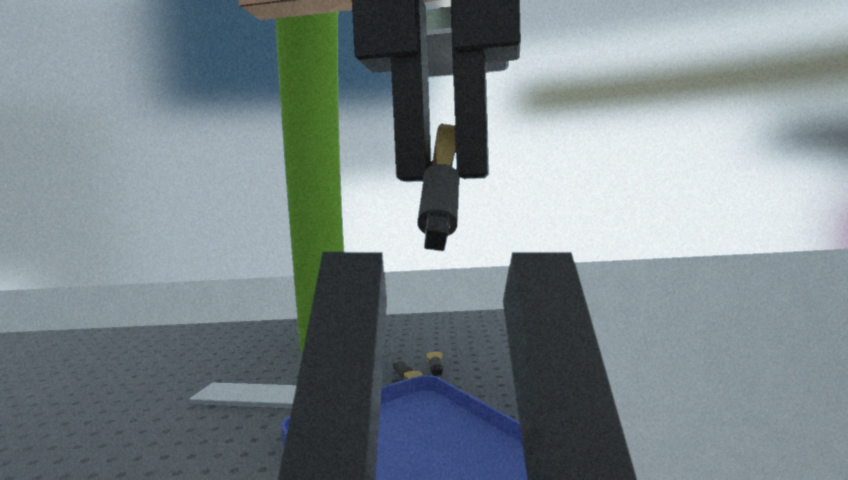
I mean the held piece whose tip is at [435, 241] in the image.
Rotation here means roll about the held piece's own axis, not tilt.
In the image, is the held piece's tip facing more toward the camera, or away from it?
toward
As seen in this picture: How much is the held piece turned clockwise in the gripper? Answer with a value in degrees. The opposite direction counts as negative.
14
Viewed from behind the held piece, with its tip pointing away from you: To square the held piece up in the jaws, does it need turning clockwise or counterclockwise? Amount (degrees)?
clockwise, 14°
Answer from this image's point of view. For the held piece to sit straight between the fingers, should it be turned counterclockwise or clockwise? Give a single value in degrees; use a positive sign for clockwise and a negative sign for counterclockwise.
-14
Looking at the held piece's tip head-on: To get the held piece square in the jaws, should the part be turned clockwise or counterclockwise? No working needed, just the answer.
counterclockwise
